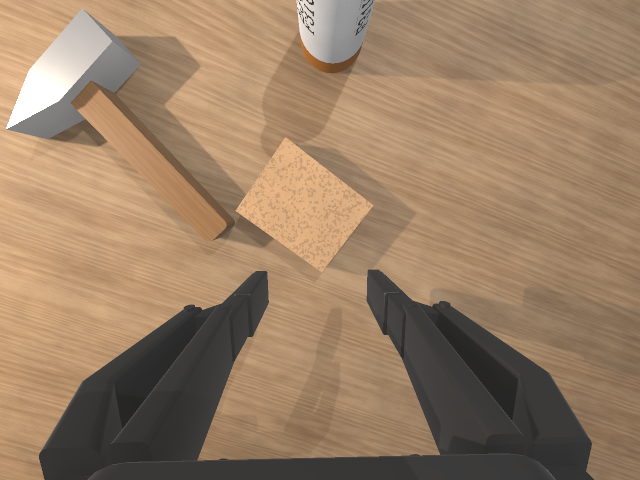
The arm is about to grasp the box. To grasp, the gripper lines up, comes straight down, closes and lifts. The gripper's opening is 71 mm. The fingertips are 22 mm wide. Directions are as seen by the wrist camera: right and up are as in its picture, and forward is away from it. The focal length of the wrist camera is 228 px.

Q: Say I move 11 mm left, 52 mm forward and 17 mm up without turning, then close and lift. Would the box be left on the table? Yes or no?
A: Yes

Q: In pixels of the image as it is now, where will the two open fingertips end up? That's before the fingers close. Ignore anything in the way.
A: (269, 257) and (344, 256)

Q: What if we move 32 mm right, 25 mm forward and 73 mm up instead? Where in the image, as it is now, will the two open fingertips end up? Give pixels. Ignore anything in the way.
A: (313, 192) and (398, 191)

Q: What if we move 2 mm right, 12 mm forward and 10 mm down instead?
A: (274, 297) and (366, 296)

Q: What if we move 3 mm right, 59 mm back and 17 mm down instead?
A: (245, 351) and (399, 348)

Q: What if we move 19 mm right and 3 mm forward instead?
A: (295, 286) and (392, 285)

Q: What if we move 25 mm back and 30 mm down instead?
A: (258, 346) and (375, 344)

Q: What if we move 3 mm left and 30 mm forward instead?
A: (273, 280) and (356, 279)
